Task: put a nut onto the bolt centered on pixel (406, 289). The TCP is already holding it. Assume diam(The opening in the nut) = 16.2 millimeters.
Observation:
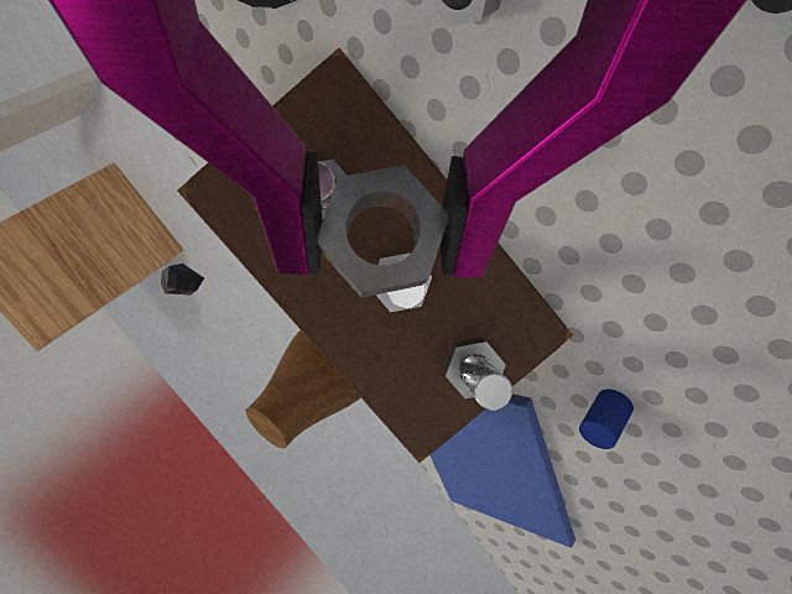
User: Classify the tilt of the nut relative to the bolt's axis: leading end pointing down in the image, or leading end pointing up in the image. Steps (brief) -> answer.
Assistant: Leading end at (381, 239)
10 mm back along its center line: (382, 231)
If it were straight, that would be at (382, 239)
The difference has a component of 8.0 px up in the image
At about 4.52 px/mm, that's 8.0 / 4.52 = 1.8 mm
Its tail end leans asin(1.8 / 10) = 10° that way, so its leading end points down in the image
Final answer: down
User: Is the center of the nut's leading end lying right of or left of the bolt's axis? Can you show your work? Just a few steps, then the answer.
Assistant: Leading end at (381, 239), bolt at (406, 289)
Gap along the axis ≈ 89.9 mm
Pushed straight on, it lands at (376, 240)
Its miss has a component of 30.6 px left
Scale that way ≈ 2.52 px/mm
Offset = 30.6 / 2.52 = 12.1 mm
Final answer: left
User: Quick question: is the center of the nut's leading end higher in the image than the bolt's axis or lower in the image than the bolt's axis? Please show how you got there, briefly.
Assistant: Leading end at (381, 239), bolt at (406, 289)
Gap along the axis ≈ 89.9 mm
Pushed straight on, it lands at (376, 240)
Its miss has a component of 49.7 px up in the image
Scale that way ≈ 2.53 px/mm
Offset = 49.7 / 2.53 = 19.6 mm
Final answer: higher
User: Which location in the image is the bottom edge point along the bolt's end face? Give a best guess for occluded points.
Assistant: (406, 307)
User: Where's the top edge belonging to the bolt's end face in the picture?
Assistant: (406, 271)
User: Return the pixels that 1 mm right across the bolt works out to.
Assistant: 2.5
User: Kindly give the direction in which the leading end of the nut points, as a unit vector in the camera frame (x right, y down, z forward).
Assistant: [-0.06, 0.05, 1.00]
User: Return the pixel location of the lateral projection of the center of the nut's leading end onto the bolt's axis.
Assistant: (430, 320)
